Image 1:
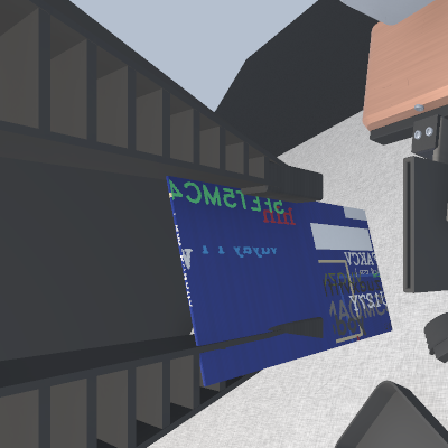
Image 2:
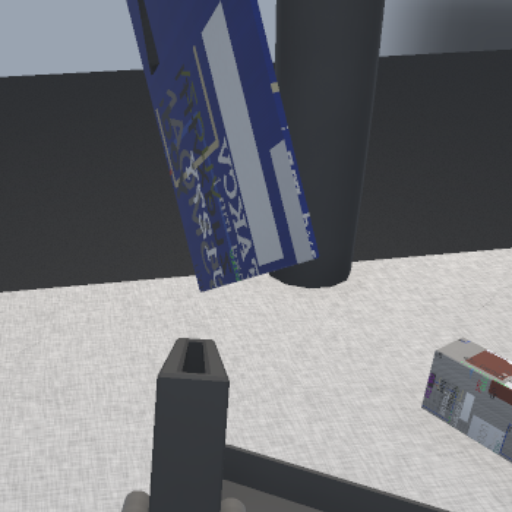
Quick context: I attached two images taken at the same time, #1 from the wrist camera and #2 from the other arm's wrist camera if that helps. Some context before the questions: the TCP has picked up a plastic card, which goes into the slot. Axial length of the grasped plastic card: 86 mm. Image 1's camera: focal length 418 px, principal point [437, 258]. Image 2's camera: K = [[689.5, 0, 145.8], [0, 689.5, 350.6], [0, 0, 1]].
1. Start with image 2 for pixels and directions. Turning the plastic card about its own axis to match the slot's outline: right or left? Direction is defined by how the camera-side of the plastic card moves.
Left
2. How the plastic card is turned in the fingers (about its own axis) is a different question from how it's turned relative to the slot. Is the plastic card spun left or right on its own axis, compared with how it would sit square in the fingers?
Right
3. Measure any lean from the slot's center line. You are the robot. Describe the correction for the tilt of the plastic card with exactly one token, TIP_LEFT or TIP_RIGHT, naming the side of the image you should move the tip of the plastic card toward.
TIP_LEFT
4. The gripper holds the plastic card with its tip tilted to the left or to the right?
The tip is tilted to the right.
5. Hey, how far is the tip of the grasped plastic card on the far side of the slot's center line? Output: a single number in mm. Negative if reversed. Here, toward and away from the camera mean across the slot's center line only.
20
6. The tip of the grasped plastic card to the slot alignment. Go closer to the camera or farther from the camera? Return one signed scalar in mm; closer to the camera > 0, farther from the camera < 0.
20
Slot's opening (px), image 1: [408, 224]
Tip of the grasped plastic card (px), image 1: [377, 269]
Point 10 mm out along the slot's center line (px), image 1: [390, 223]
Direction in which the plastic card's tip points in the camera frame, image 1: [0.43, 0.00, 0.90]
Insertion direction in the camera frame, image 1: [0.69, 0.00, 0.73]
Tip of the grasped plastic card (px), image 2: [245, 279]
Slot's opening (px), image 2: [195, 351]
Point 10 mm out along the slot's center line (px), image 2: [199, 278]
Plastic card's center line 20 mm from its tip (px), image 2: [216, 159]
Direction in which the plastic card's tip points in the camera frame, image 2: [0.25, 0.97, 0.05]
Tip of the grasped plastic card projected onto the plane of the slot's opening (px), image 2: [241, 345]
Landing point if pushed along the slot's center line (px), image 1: [396, 269]
